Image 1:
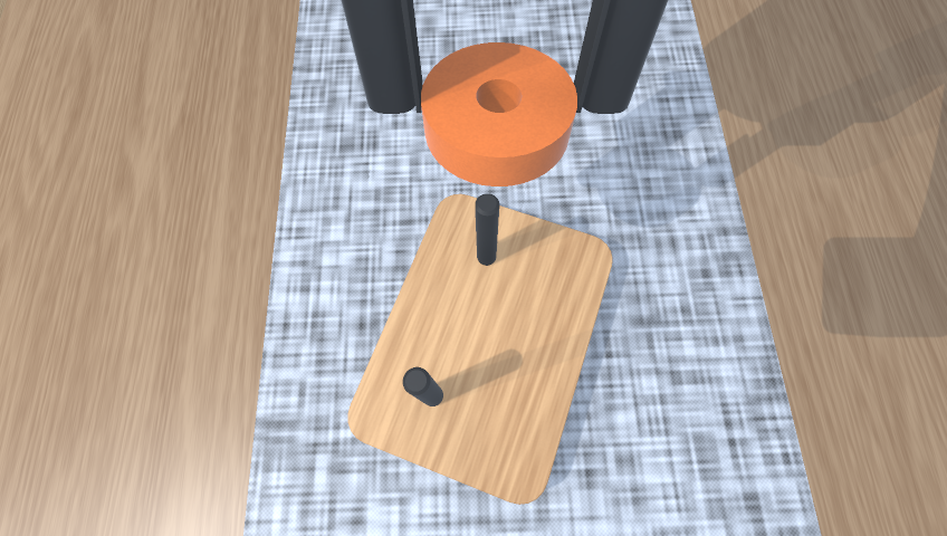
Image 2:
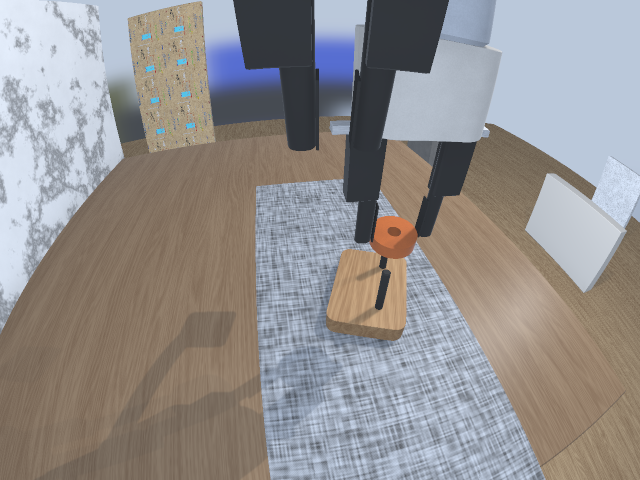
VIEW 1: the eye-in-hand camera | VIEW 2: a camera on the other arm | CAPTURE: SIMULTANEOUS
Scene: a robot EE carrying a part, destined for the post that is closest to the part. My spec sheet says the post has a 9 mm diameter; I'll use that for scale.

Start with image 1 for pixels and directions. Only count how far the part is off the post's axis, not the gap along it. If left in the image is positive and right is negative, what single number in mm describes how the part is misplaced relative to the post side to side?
-2.5 mm
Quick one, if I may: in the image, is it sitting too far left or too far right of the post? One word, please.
right
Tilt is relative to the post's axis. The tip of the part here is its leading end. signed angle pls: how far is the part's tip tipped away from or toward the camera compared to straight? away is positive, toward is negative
-7°
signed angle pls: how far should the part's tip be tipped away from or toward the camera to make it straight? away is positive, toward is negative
+7°
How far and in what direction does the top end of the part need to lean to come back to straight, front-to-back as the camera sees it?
7° toward the camera
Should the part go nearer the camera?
Yes
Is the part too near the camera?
No
